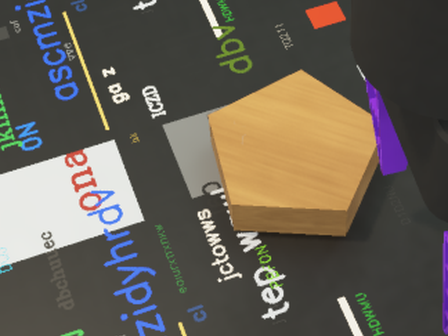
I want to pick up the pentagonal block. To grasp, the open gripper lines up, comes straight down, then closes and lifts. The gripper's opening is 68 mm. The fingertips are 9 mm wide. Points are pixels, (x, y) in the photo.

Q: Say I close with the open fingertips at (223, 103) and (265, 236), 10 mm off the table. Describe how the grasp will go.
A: It's held firmly, and lifts cleanly.
